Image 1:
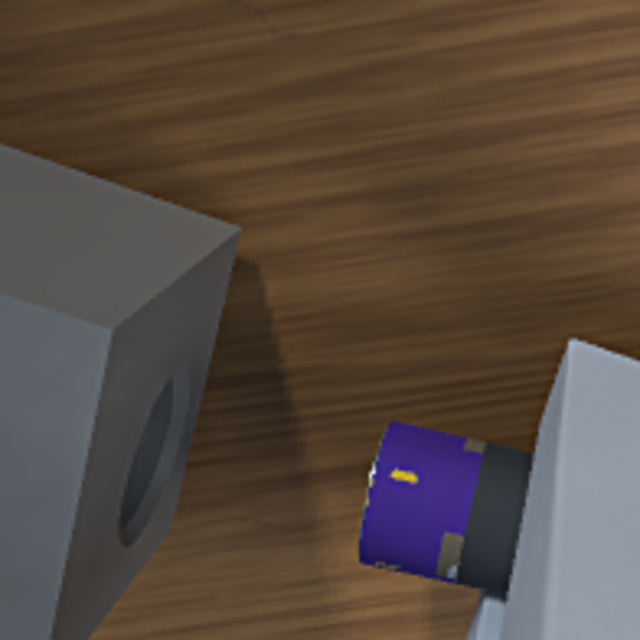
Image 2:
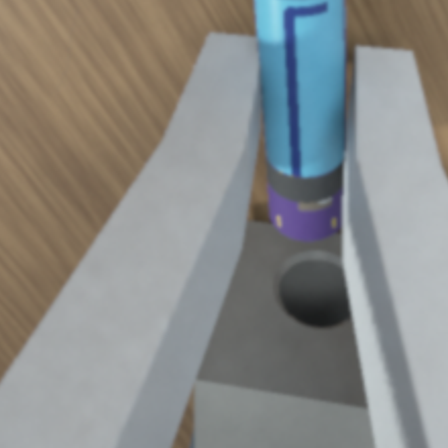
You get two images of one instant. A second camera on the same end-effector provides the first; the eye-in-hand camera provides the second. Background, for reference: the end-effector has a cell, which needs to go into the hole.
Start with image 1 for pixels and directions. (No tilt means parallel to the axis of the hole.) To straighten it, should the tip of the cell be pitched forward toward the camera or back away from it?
The tip should be pitched forward toward the camera.
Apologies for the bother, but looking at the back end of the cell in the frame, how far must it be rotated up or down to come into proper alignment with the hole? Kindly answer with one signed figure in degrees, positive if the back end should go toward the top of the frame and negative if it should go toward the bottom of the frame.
-5°
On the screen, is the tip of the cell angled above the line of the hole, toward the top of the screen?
No
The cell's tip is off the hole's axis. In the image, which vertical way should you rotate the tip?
Up
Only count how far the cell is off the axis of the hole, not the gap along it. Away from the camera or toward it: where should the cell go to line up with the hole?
Away from it
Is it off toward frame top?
Yes
